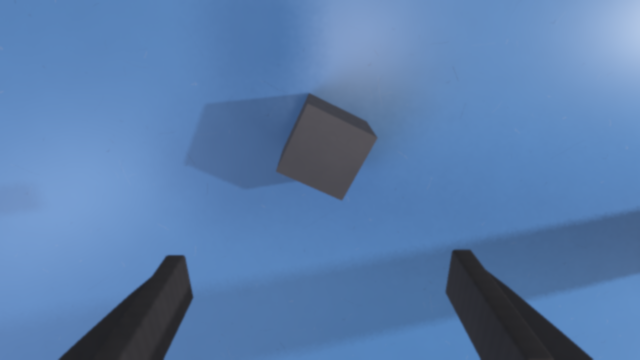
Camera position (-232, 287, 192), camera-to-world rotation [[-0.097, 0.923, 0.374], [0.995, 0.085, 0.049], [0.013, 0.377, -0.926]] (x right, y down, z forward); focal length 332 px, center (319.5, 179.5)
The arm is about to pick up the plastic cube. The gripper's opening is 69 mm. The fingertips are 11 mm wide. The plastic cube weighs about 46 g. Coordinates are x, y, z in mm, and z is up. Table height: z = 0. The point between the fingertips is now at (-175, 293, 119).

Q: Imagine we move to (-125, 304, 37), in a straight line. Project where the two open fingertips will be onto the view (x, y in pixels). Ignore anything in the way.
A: (266, 255) and (391, 253)

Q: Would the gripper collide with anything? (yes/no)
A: no
